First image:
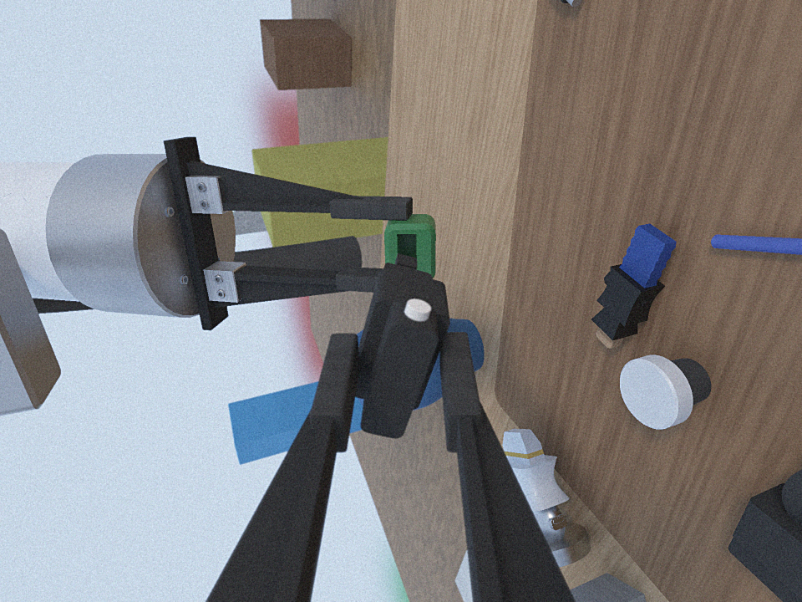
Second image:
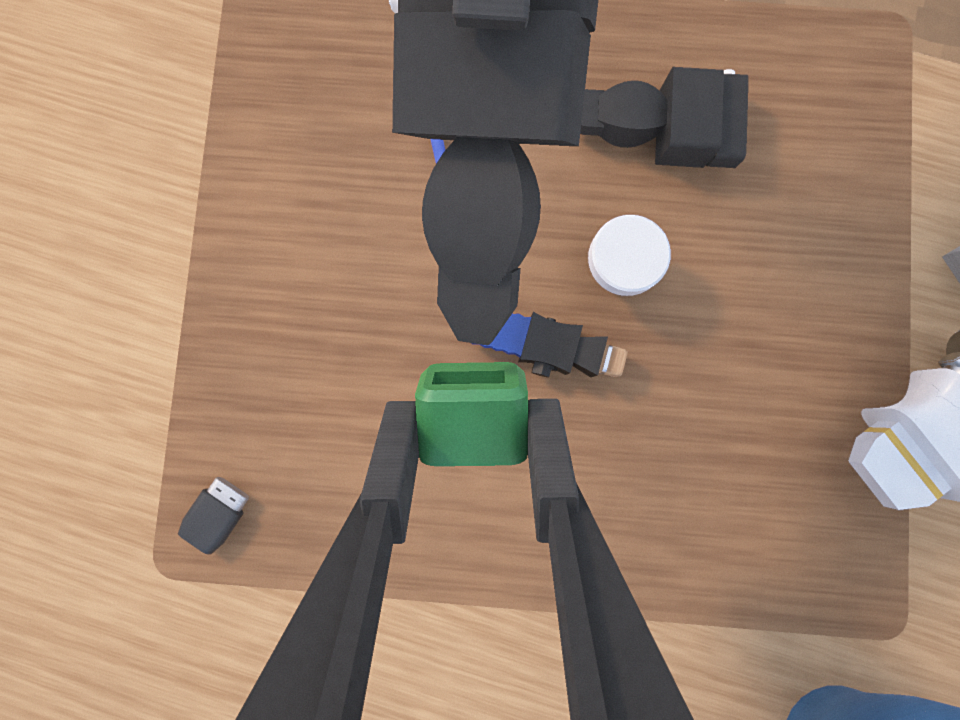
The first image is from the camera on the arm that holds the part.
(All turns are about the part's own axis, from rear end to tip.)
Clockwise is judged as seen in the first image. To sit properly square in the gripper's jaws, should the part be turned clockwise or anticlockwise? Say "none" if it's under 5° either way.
anticlockwise
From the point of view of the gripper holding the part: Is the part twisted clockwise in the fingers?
yes
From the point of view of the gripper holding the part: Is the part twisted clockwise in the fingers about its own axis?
yes
